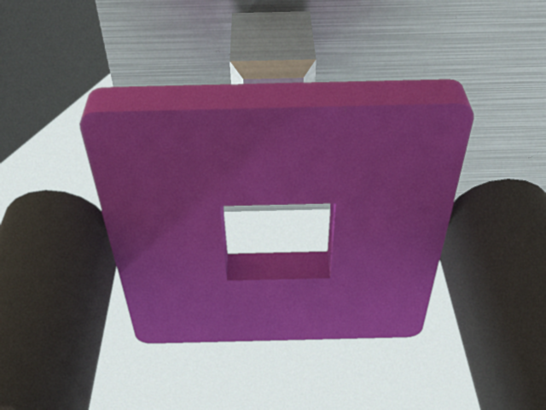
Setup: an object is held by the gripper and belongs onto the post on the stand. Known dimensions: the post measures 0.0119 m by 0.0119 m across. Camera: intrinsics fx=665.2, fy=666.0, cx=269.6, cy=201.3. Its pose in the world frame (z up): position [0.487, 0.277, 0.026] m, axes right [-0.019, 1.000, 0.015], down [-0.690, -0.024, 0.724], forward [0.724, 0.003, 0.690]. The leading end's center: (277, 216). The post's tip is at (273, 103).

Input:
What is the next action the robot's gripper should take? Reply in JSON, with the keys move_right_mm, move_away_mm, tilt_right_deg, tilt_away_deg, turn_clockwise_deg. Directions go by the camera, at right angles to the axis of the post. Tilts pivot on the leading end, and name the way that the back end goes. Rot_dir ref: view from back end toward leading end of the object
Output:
{"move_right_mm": 0.1, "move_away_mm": -0.1, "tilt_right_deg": 0, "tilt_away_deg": 0, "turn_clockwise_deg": 0}
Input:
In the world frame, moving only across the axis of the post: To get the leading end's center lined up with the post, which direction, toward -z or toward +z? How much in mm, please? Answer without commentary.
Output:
0 mm
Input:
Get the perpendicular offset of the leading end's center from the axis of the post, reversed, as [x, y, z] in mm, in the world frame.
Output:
[0.0, 0.1, -0.1]
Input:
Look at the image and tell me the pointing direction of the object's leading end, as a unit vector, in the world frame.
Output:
[1.00, 0.00, 0.00]
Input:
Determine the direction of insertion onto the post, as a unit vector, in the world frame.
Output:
[1.00, 0.00, 0.00]
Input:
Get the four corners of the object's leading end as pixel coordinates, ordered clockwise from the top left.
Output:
(84, 85), (466, 76), (415, 310), (141, 317)
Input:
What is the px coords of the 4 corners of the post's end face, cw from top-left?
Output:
(243, 79), (303, 77), (302, 126), (245, 127)
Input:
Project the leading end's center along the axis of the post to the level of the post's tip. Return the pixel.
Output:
(272, 104)
